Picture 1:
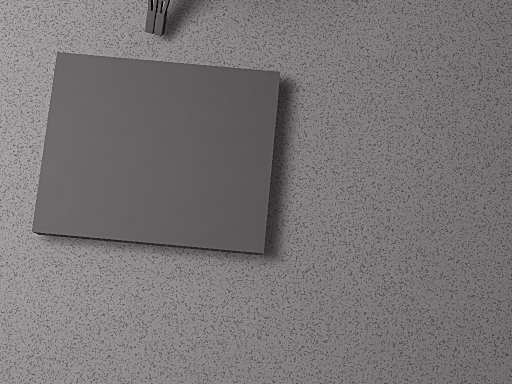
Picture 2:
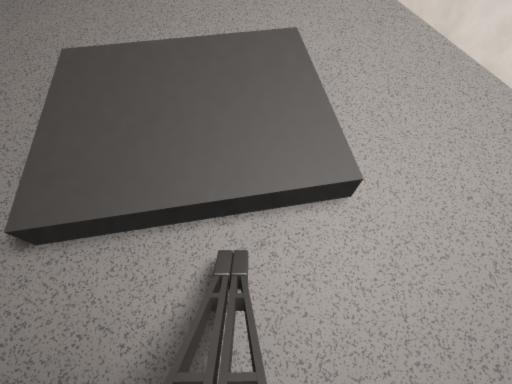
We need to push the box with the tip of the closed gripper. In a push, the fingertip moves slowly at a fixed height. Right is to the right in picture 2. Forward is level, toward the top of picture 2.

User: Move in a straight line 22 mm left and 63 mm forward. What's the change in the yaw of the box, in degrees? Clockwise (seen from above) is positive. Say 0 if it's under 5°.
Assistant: 0

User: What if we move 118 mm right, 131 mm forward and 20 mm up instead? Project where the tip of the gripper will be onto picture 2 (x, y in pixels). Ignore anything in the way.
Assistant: (417, 53)

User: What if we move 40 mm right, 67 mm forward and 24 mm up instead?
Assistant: (310, 120)

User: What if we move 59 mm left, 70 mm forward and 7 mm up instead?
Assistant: (137, 136)

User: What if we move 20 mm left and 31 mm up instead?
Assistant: (175, 235)
